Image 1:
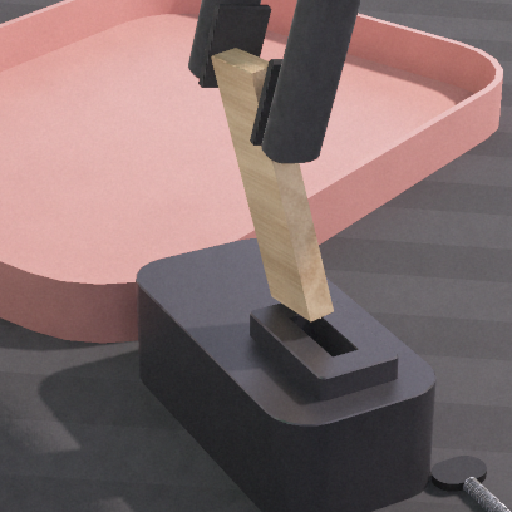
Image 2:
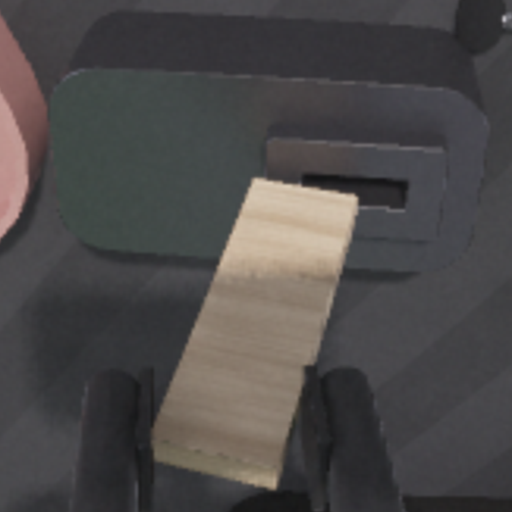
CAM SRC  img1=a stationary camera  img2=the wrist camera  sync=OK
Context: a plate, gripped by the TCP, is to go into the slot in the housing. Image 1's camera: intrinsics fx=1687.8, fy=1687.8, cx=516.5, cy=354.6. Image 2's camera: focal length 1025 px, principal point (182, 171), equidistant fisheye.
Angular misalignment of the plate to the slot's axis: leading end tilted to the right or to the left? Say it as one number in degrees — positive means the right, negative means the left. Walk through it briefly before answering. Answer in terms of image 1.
Leading end at (302, 304)
50 mm back along its center line: (254, 106)
If it were straight, that would be at (305, 107)
The difference has a component of 51.7 px to the left
At about 4.58 px/mm, that's 51.7 / 4.58 = 11.3 mm
Its tail end leans asin(11.3 / 50) = 13° that way, so its leading end points to the right
Final answer: +13
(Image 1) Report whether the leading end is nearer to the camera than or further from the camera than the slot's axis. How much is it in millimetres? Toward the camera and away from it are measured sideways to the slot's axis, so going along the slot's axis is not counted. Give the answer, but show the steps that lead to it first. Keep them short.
Image 1: leading end at (302, 304), slot at (323, 333)
Image 2: leading end at (305, 198), slot at (354, 192)
Let g be the gap along the axis, d the offset away from image 1's camera, and s the offset to the right in image 1
s ≈ -4.9 mm
In image 1 it looks 6.5 mm out along the axis: 0.86 g + 0.51 d = 6.5
In image 2 it looks -9.2 mm across the axis (right is positive): -0.83 d + 0.55 s = -9.2
Solving: g = 2.9 mm, d = 7.8 mm
Final answer: further, 7.8 mm
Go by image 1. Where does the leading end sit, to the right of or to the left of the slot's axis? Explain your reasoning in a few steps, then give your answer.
Leading end at (302, 304), slot at (323, 333)
Gap along the axis ≈ 3.0 mm
Pushed straight in, it lands at (302, 315)
Its miss has a component of 21.2 px to the left
Scale that way ≈ 4.3 px/mm
Offset = 21.2 / 4.3 = 4.9 mm
Final answer: left
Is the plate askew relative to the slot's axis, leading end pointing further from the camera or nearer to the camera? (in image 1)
nearer
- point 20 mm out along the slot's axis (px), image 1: (324, 257)
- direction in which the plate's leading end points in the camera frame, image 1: [0.15, 0.86, 0.48]
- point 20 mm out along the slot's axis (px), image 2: (353, 253)
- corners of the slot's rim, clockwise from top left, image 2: (302, 173), (408, 180), (405, 210), (300, 203)
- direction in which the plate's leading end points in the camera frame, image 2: [0.31, -0.64, 0.71]
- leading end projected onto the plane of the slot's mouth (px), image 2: (305, 190)
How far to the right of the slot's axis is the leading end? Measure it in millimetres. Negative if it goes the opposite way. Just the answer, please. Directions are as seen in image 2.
-9.2
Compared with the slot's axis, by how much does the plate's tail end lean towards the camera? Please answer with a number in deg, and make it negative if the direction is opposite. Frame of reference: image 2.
-10
